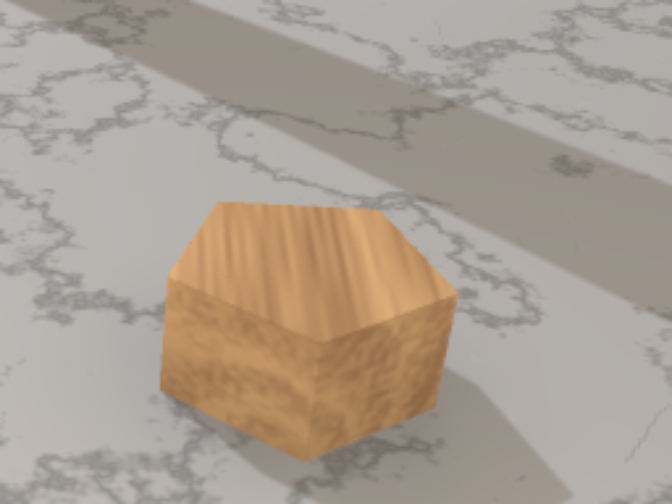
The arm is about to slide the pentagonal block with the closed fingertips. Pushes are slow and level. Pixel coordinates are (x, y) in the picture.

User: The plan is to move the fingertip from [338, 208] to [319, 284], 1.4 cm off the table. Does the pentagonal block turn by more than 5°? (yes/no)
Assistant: no
